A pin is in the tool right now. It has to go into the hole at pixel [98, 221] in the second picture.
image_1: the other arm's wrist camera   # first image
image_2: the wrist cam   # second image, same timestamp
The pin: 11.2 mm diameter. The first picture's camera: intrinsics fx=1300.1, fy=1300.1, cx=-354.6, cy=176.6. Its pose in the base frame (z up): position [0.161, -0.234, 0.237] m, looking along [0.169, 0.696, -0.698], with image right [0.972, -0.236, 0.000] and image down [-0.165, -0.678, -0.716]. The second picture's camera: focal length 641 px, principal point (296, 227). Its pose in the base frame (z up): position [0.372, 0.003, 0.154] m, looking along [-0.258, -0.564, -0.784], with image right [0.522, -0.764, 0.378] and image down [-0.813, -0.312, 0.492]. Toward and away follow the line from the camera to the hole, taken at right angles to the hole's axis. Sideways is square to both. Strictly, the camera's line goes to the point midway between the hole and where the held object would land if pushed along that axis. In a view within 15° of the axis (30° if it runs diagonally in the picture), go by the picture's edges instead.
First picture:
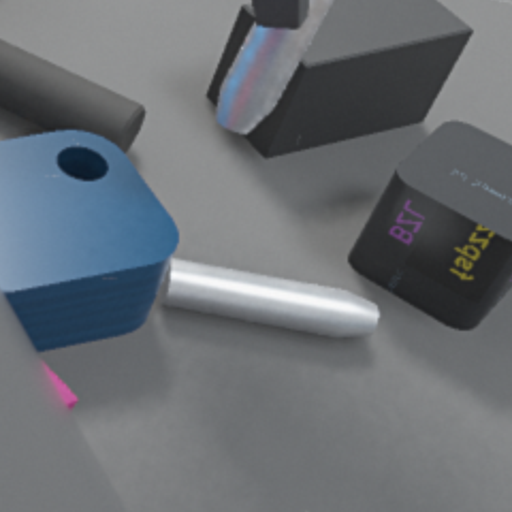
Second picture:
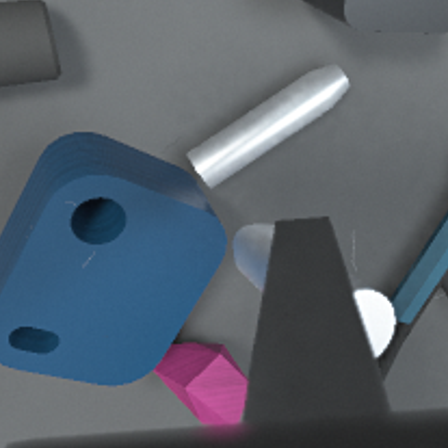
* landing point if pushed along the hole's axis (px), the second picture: (214, 185)
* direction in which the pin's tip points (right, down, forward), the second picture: [-0.40, -0.24, 0.89]

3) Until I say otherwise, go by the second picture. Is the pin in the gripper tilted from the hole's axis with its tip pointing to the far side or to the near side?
far side

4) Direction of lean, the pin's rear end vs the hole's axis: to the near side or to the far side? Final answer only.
near side
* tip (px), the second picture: (250, 242)
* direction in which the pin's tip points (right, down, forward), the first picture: [-0.21, 0.81, 0.55]

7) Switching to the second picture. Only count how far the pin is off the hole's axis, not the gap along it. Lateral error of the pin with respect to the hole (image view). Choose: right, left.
Right

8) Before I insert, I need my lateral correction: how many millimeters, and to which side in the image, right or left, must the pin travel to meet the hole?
27 mm, left
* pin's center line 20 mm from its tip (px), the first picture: (276, 42)
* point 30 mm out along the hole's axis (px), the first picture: (114, 64)
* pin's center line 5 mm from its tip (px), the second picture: (258, 249)
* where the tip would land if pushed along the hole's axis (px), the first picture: (196, 209)
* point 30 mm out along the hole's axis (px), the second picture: (120, 299)
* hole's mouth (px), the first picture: (82, 163)
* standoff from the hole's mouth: 26 mm
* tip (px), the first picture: (232, 123)
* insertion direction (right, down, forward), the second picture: [-0.38, -0.49, 0.78]
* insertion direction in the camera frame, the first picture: [0.00, 0.72, 0.70]

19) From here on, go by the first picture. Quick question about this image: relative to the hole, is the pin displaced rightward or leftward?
It's displaced rightward.

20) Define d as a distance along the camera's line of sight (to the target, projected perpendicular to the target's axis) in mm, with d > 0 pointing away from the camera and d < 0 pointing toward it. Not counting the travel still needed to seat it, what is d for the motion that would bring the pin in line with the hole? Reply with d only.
3
